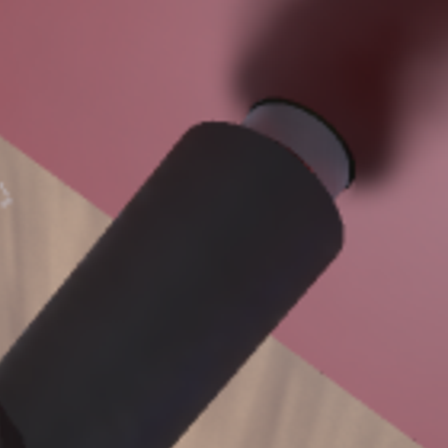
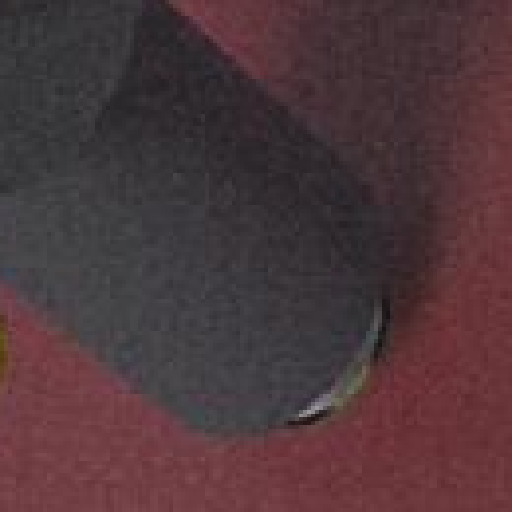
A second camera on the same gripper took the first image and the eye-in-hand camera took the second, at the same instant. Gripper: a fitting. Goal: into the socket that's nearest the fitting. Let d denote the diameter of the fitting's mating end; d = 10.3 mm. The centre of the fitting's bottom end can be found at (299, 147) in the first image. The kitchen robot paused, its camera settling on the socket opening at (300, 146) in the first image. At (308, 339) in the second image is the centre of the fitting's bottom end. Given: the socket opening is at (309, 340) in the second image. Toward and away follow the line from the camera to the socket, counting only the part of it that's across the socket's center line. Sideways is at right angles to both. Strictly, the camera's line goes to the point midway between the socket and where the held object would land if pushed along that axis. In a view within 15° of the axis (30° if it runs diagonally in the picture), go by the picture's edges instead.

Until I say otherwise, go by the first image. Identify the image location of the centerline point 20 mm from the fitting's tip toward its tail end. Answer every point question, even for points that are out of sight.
(165, 307)
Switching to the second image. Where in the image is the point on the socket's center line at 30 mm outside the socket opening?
(39, 115)
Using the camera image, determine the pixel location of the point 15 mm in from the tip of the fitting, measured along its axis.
(189, 240)
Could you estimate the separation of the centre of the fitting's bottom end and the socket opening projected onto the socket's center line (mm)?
0.2
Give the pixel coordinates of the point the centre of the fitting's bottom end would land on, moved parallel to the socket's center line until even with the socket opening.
(309, 340)
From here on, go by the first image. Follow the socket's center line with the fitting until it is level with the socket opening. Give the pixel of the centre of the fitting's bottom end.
(300, 146)
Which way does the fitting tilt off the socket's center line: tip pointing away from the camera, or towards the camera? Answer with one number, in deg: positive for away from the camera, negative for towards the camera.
0
